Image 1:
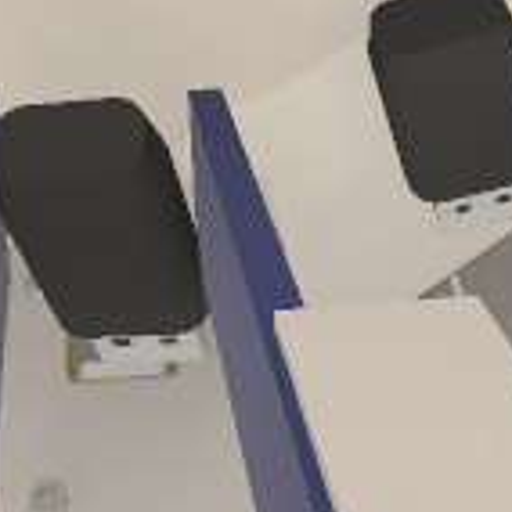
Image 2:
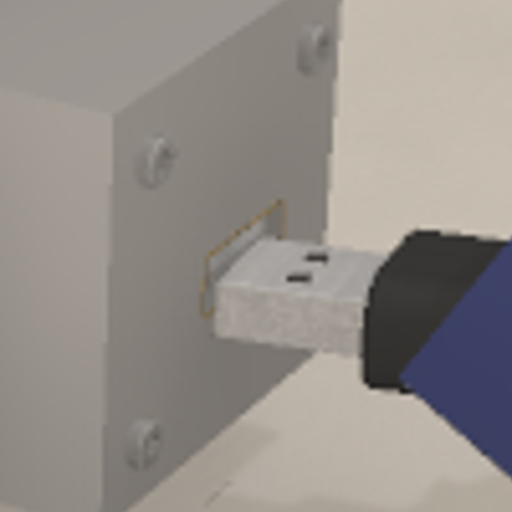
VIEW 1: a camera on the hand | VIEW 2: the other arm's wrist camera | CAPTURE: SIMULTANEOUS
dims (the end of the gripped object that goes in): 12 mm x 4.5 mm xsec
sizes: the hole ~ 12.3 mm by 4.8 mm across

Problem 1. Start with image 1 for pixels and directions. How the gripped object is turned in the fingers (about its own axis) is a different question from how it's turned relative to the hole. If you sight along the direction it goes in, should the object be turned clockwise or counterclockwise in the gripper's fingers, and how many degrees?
Counterclockwise, 7 degrees

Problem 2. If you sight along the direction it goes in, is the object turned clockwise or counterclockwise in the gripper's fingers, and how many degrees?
Clockwise, 7 degrees

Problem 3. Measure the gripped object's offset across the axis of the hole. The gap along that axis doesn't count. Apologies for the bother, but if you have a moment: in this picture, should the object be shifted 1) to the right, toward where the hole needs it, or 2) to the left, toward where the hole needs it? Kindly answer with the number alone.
2

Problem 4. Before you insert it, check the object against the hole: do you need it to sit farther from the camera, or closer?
Closer

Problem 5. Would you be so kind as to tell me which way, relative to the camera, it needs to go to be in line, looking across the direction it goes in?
Toward the camera

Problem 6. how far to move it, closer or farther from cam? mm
closer, 1 mm

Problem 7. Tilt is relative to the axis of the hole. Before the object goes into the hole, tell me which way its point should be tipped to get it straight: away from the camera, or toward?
Toward

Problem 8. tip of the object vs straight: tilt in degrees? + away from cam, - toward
+3°

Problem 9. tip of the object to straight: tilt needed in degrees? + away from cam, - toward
-3°

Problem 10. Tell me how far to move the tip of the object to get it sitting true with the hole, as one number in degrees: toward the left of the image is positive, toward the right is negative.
12°

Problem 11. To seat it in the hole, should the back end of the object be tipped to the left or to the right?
right

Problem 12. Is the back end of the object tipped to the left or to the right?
left

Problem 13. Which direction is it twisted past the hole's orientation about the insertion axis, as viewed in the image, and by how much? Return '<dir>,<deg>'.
clockwise,7
